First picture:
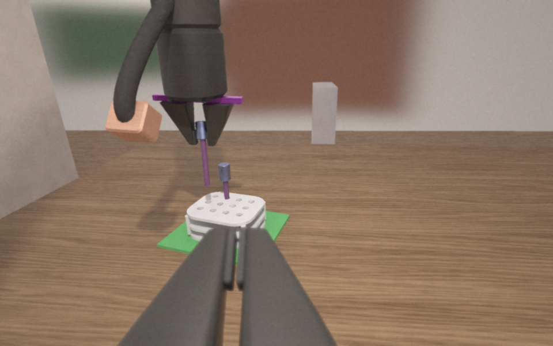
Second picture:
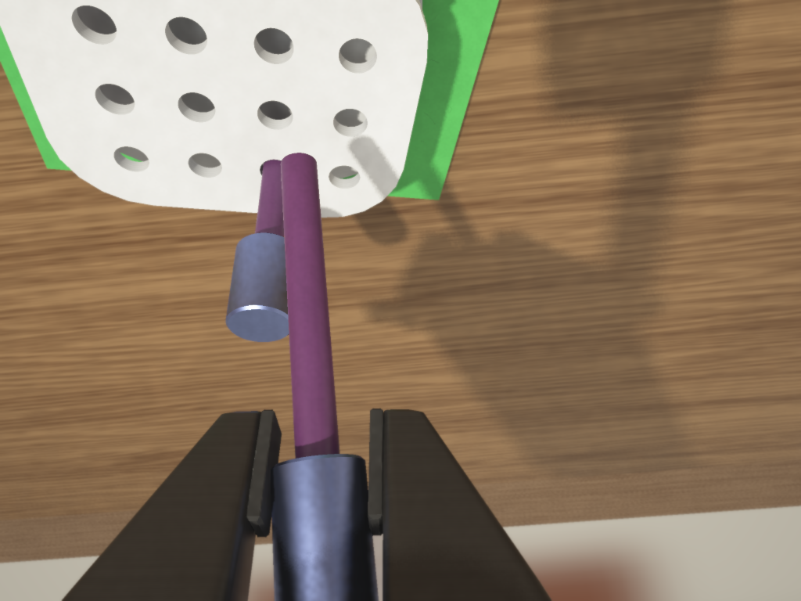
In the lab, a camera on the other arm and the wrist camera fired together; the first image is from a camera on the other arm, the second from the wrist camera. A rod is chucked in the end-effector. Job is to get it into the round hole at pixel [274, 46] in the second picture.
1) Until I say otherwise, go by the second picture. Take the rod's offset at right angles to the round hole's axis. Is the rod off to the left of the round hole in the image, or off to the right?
It's off to the right.
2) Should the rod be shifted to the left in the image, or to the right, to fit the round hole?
It should be shifted to the left.
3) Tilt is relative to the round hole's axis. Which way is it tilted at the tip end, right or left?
left
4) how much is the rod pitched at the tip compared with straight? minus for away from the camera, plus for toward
+10°
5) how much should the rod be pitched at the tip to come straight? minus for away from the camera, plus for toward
-10°
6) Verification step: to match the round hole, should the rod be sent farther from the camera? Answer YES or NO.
NO
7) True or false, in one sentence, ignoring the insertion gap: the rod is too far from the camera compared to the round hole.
True, it is too far from the camera.
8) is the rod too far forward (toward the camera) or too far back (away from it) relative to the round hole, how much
too far back, 3.3 mm
